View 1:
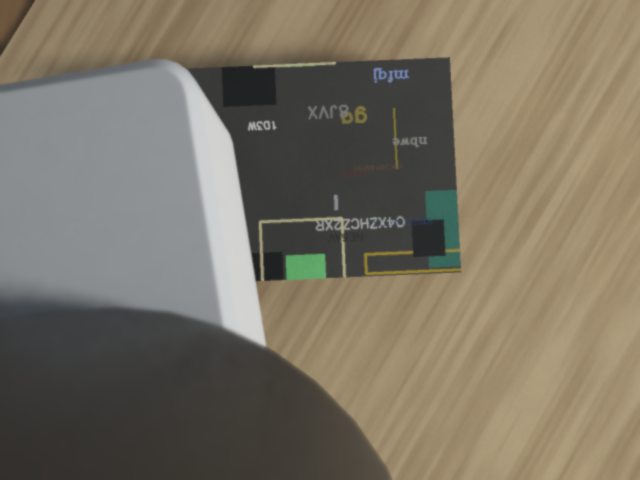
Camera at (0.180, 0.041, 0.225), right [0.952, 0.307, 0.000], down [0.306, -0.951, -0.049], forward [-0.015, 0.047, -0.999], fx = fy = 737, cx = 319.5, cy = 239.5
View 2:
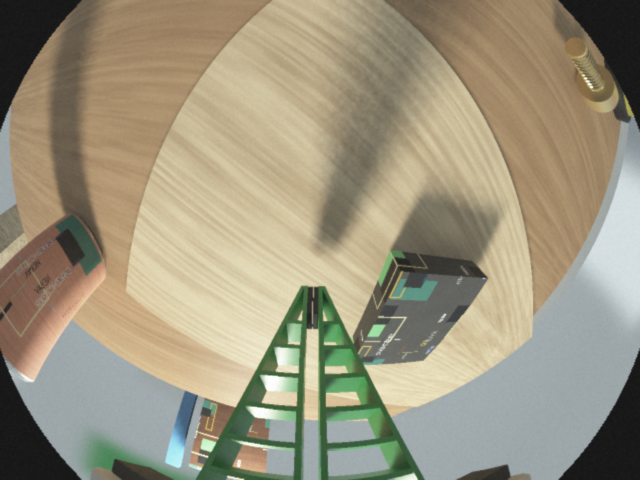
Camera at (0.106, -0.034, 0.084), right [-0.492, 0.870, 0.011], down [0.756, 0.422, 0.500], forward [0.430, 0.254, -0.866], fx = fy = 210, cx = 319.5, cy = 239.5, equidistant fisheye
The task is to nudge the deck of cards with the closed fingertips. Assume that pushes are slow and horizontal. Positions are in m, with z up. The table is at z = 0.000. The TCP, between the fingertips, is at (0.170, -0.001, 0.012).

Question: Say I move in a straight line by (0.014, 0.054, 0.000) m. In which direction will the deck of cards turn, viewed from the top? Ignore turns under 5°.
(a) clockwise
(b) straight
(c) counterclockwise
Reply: c
